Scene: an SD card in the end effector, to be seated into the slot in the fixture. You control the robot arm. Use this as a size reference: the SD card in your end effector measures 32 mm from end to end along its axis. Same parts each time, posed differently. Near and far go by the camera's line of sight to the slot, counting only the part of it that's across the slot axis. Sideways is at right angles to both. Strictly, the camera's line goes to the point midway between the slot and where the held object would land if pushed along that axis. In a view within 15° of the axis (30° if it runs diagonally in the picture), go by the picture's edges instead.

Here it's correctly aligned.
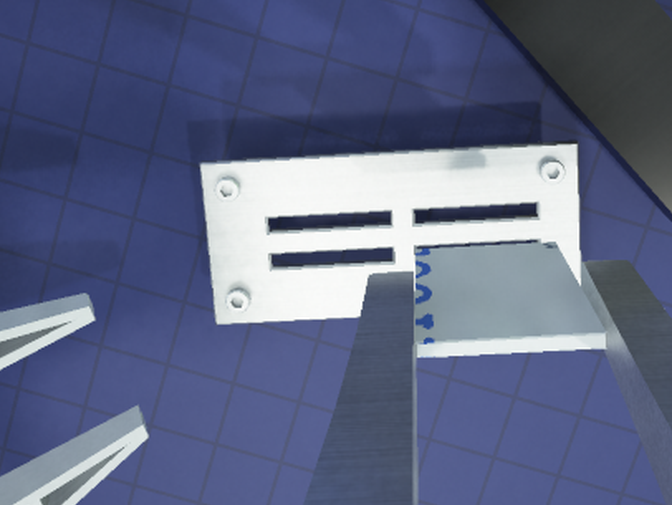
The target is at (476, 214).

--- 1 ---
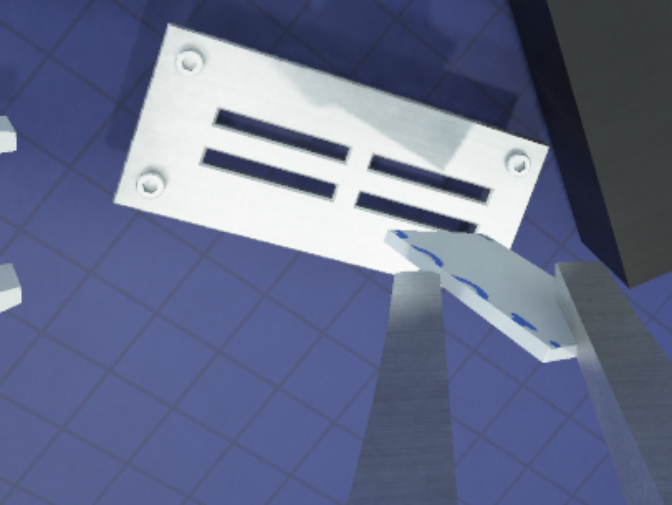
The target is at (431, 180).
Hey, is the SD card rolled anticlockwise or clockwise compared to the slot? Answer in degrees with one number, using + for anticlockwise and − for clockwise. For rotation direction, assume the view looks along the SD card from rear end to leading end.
-1
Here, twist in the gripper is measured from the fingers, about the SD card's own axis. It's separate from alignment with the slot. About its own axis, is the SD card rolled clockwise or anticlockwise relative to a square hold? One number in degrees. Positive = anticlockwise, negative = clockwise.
-30
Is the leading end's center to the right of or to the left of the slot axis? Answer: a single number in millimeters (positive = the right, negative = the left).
-4.3
